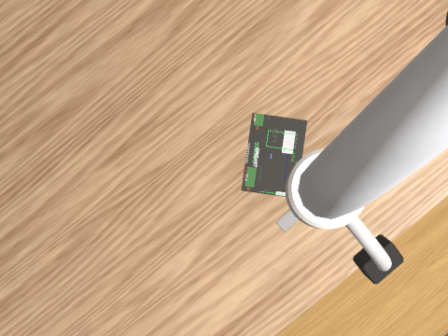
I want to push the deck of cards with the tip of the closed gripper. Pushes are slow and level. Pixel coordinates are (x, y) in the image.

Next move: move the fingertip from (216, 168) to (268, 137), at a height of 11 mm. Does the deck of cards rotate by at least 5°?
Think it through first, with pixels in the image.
In the image, it goes mostly right.
The center of mass is at (274, 155).
The push's line passes above the center of mass.
Pushing right, above the center of mass, turns it clockwise.
Answer: Yes.
